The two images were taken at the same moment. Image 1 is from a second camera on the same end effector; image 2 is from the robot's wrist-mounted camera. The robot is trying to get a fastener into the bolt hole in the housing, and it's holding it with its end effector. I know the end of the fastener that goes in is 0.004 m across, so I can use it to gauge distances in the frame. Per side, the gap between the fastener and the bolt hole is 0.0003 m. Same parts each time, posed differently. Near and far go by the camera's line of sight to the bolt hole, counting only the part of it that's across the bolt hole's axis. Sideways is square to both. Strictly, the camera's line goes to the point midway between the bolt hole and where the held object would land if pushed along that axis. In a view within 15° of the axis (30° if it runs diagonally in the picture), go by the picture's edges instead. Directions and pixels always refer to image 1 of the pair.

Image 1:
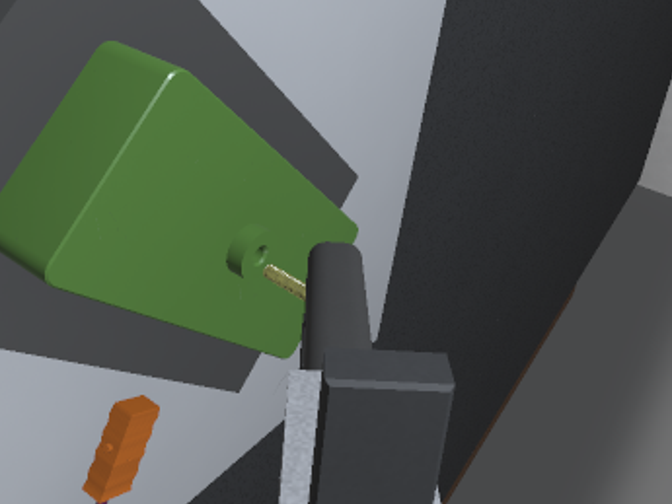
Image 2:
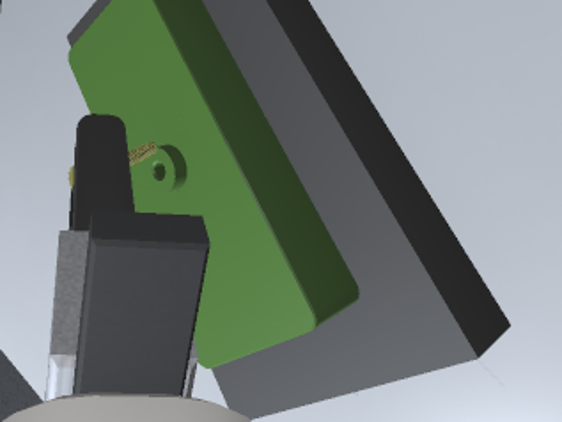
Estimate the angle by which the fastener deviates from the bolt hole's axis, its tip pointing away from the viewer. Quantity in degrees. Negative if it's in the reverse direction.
10.2
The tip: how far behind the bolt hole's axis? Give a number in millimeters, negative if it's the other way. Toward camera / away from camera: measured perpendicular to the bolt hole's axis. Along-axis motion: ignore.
6.5
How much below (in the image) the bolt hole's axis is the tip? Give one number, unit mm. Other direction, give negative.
2.3
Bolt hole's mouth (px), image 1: (260, 255)
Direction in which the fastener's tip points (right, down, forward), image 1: [-0.75, -0.30, 0.58]

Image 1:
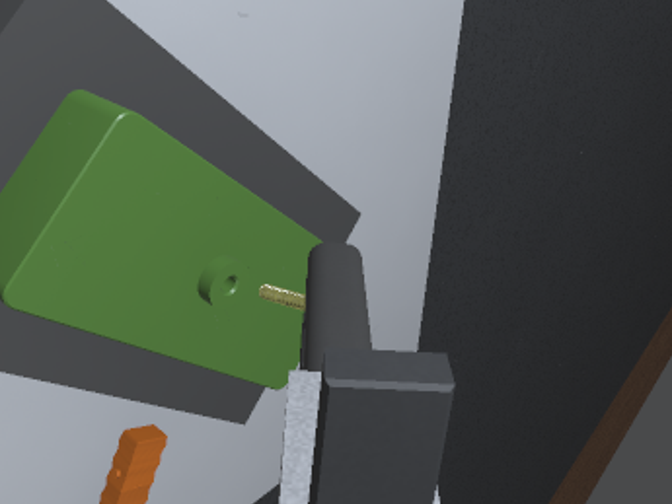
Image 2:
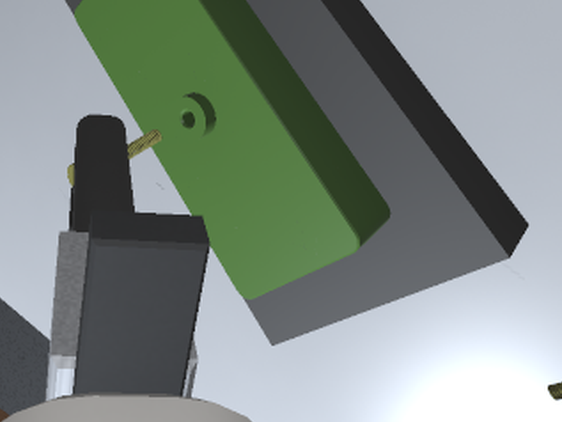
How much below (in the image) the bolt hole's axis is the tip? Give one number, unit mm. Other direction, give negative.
-3.2
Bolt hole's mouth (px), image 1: (230, 285)
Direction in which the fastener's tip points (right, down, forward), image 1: [-0.81, -0.11, 0.57]
